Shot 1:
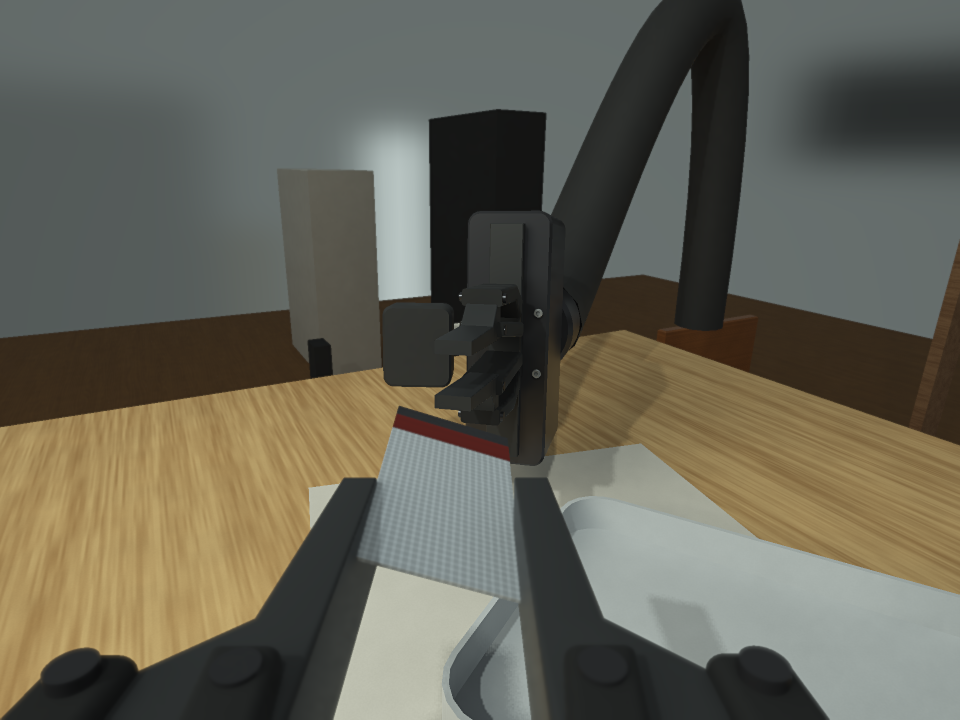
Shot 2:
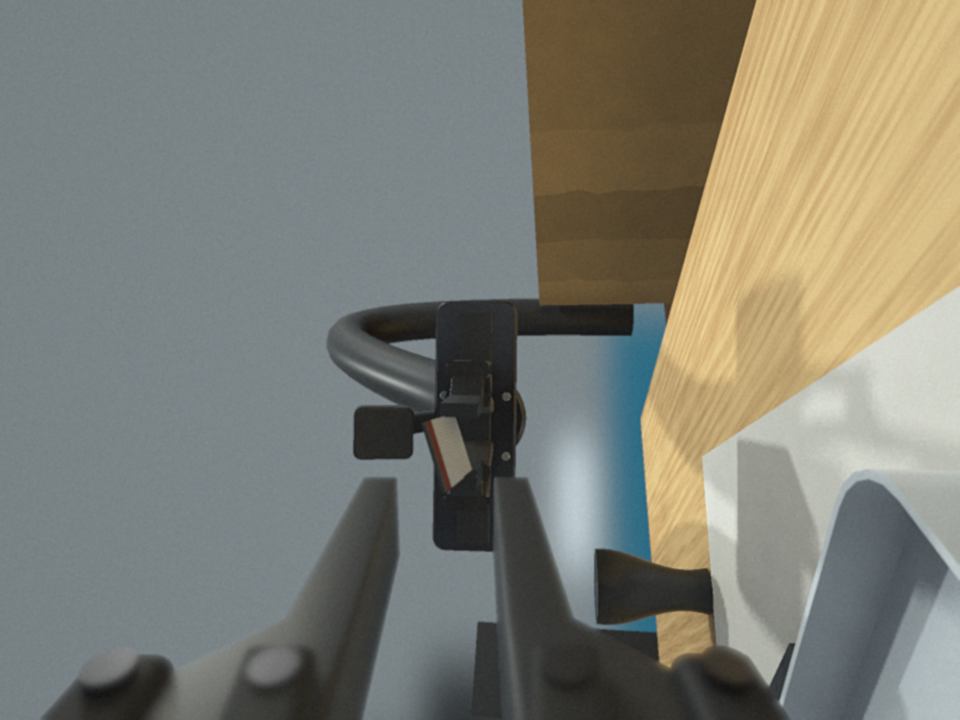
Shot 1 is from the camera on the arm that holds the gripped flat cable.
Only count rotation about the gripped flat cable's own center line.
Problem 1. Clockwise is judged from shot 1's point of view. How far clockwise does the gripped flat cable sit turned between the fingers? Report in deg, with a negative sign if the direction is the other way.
+19

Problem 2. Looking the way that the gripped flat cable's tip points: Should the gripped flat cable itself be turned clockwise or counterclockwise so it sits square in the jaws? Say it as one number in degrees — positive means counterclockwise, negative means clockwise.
+19

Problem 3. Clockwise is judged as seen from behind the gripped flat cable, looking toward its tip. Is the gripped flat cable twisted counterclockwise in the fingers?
No
